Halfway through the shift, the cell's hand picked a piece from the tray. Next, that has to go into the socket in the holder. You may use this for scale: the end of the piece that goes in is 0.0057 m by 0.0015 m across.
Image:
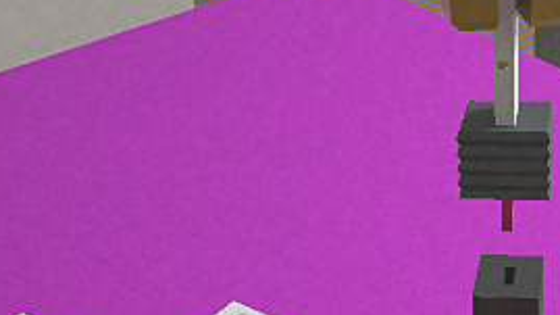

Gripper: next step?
It's lined up and straight, so push it straight in.

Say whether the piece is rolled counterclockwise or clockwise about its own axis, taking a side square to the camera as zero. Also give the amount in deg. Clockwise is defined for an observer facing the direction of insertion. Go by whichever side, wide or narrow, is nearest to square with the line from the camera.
clockwise, 5 deg

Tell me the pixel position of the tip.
(508, 223)

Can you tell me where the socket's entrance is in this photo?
(509, 275)

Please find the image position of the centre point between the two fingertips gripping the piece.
(507, 20)

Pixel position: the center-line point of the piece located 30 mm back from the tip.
(505, 23)

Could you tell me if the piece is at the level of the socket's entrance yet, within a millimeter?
no

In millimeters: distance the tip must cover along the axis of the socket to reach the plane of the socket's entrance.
8.8 mm

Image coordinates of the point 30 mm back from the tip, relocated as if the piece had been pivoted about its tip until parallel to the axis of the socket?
(506, 23)

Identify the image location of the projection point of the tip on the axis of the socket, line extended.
(508, 223)

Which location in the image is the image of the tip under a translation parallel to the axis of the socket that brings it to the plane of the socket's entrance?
(509, 275)

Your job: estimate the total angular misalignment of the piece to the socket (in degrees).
0 deg

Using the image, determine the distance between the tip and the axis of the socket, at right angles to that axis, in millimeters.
0.0 mm
